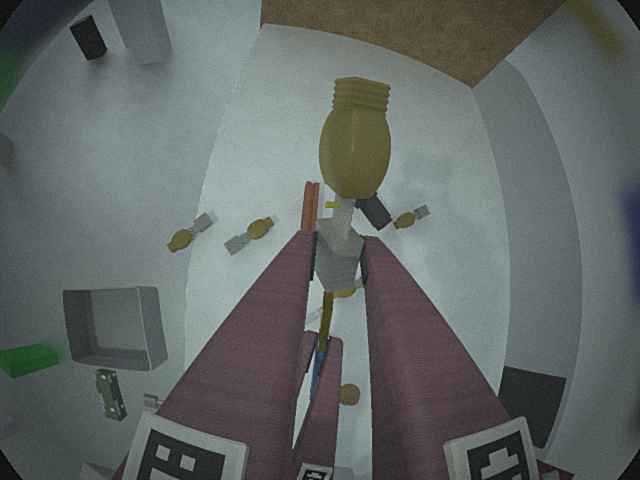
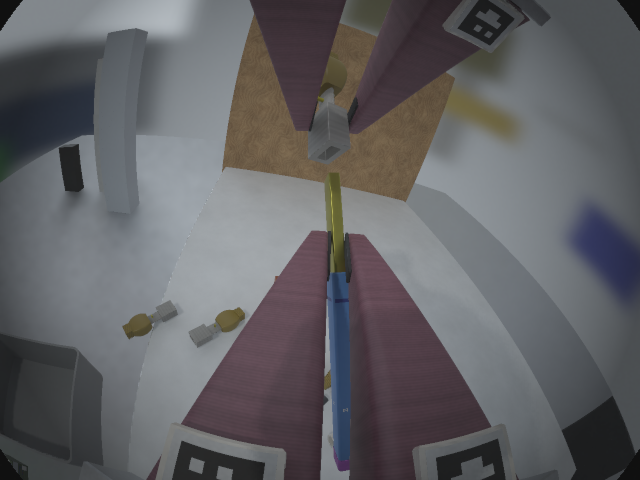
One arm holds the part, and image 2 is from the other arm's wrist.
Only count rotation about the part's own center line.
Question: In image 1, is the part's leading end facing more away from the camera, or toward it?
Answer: Away

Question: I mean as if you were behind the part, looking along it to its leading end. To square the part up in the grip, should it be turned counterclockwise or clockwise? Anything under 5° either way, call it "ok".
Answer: Clockwise
